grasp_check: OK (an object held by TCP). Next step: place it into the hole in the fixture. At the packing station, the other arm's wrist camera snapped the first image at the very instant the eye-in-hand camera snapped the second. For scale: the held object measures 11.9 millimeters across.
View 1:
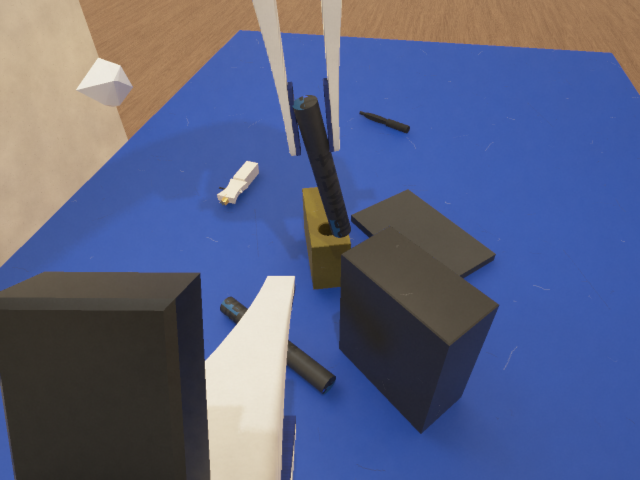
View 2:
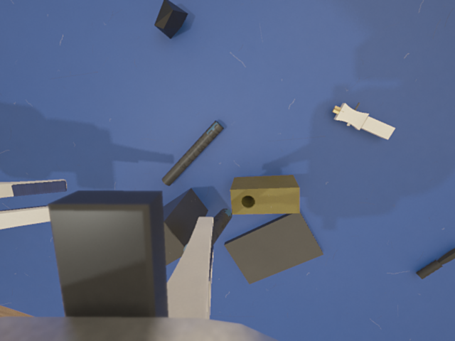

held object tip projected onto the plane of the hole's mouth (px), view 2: [227, 207]
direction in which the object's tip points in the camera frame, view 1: [0.23, 0.66, 0.72]
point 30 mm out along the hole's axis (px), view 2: [246, 216]

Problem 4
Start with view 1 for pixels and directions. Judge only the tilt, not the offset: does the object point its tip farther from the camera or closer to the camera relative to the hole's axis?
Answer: farther
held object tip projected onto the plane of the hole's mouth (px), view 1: [340, 248]
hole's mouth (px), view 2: [248, 202]

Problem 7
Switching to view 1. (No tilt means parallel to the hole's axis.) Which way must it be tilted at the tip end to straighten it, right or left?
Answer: left

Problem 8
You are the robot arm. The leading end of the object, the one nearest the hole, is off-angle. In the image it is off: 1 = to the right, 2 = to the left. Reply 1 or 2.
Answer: 1
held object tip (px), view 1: [341, 230]

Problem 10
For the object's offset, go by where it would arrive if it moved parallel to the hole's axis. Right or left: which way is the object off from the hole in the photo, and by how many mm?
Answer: Right, 8.3 mm

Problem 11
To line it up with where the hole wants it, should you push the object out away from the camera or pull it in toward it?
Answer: Push out

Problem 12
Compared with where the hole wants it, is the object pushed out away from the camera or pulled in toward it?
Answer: Pulled in
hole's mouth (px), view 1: [327, 228]
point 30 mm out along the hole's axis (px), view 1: [327, 191]
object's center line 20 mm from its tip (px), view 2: [220, 220]
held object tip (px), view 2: [225, 215]
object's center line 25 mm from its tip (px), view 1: [332, 200]
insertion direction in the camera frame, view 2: [0.12, -0.27, 0.95]
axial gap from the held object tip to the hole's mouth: 15.2 mm

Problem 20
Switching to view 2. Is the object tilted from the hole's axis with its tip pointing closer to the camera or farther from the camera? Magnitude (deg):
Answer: 12° farther

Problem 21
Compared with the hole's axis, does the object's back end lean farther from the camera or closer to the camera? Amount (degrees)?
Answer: 12° closer
